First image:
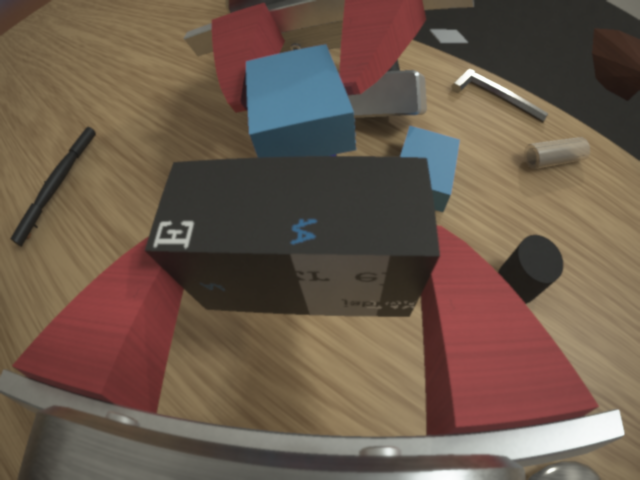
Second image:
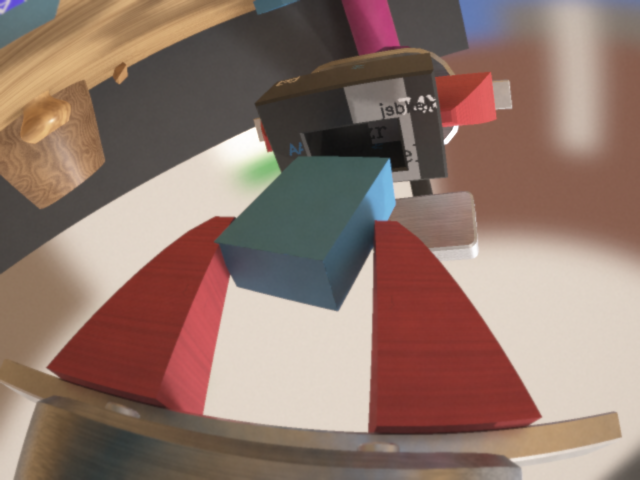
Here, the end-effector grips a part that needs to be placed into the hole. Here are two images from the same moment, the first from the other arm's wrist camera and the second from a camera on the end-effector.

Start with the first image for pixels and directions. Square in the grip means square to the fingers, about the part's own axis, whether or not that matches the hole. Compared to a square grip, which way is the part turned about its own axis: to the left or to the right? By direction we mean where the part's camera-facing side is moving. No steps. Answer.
Right

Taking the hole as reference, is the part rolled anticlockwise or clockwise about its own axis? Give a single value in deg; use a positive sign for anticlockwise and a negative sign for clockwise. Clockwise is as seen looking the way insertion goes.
-3

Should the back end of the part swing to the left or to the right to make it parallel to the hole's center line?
Right

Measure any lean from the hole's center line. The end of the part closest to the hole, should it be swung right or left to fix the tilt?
It should be swung left.

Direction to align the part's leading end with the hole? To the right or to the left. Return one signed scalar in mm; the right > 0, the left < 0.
+0.1

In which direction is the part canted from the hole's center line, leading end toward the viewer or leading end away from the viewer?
Toward

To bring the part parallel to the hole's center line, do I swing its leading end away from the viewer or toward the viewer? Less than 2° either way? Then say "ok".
Away
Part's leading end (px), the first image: [305, 142]
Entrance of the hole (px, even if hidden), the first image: [300, 192]
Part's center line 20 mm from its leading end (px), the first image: [296, 101]
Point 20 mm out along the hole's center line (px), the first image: [306, 135]
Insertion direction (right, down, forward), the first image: [-0.05, 0.87, -0.48]
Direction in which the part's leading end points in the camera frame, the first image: [0.17, 0.83, -0.53]
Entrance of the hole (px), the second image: [354, 151]
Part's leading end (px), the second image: [346, 179]
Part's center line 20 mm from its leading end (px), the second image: [315, 219]
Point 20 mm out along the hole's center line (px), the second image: [344, 183]
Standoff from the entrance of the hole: 17.3 mm
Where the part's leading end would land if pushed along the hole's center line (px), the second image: [354, 151]
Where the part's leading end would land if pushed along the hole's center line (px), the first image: [300, 191]
